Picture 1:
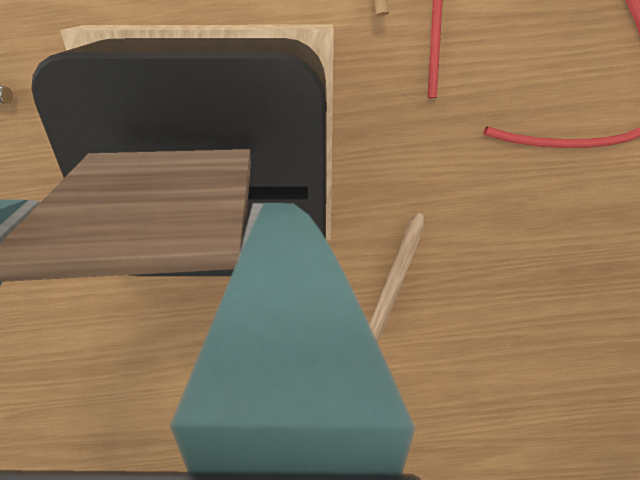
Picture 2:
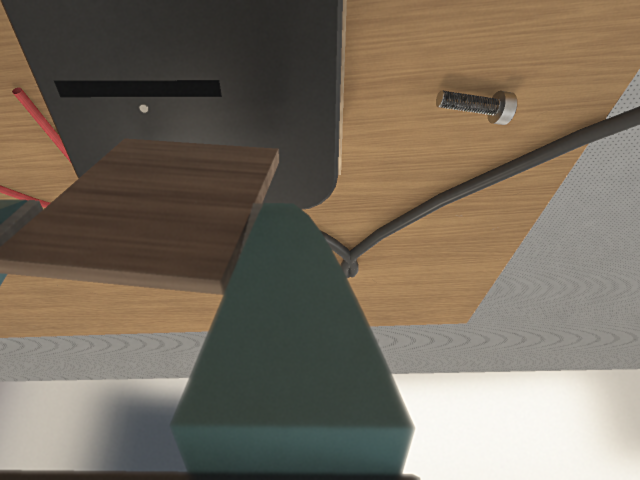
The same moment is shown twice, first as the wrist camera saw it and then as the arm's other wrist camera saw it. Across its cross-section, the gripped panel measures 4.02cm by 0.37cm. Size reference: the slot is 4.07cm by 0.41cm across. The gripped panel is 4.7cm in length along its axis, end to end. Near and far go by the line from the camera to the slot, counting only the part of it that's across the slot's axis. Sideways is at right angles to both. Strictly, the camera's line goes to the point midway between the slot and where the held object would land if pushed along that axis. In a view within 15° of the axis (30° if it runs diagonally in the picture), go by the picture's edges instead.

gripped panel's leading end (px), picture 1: [172, 157]
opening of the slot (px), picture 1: [238, 193]
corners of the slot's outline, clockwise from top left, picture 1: [167, 186], [307, 186], [308, 199], [170, 199]
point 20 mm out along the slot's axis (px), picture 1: [224, 229]
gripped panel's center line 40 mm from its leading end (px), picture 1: [128, 243]
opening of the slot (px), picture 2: [138, 88]
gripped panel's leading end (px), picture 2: [201, 149]
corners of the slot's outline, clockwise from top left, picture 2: [53, 80], [219, 80], [221, 97], [60, 97]
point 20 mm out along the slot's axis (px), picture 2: [105, 120]
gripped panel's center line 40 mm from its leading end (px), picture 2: [125, 249]
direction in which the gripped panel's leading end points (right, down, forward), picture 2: [0.12, -0.62, 0.77]
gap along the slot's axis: 6 mm
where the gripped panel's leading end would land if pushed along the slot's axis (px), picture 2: [207, 139]
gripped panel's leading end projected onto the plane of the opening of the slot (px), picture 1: [179, 149]
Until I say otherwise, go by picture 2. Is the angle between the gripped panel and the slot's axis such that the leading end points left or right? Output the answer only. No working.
right
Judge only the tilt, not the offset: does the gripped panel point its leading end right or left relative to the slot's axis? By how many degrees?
right, 7°
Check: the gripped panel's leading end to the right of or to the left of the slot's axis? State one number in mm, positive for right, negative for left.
+15
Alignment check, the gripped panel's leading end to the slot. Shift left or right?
left
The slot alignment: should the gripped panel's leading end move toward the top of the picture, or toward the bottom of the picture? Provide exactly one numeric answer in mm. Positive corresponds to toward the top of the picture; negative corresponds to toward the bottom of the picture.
+13
